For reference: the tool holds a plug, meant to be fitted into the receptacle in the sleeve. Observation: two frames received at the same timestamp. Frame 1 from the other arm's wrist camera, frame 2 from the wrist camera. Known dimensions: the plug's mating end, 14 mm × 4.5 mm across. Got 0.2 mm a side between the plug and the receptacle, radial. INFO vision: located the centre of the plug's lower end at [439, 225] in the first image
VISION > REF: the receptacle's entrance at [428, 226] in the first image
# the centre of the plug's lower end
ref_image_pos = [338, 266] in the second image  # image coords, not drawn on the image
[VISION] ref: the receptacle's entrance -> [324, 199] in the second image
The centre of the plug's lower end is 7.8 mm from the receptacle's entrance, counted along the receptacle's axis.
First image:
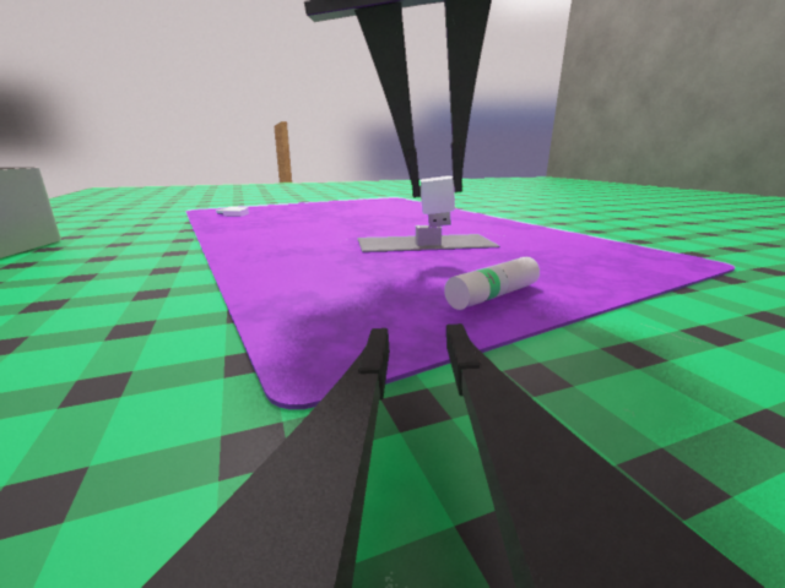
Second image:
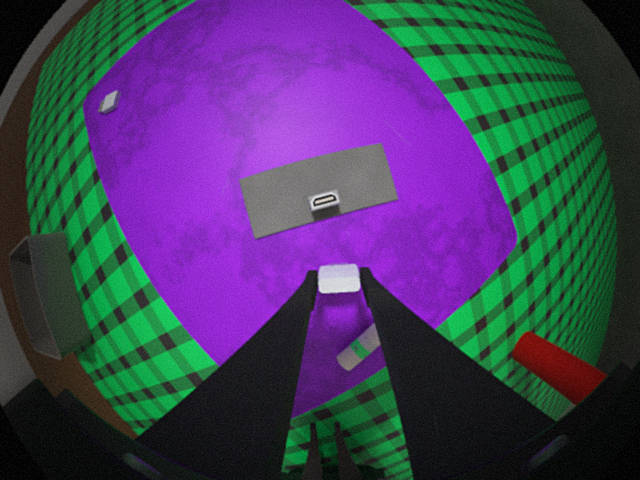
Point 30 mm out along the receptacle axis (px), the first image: [430, 183]
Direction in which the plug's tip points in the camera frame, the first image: [0.13, 0.89, 0.43]
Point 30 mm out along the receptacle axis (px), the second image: [329, 193]
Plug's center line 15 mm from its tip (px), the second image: [338, 275]
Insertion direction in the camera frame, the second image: [-0.08, -0.12, 0.99]
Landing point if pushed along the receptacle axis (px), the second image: [336, 264]
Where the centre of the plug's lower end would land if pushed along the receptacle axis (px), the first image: [439, 237]

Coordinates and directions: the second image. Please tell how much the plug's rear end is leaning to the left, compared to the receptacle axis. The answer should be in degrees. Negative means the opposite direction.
+6.9

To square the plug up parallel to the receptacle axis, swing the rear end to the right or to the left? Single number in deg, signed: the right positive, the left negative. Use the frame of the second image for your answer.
+6.9

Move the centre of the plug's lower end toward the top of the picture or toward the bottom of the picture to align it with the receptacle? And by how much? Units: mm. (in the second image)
Up, 38.5 mm

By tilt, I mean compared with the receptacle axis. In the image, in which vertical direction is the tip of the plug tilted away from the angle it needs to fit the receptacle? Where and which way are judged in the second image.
Up

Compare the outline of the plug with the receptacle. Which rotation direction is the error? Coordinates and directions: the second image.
Clockwise
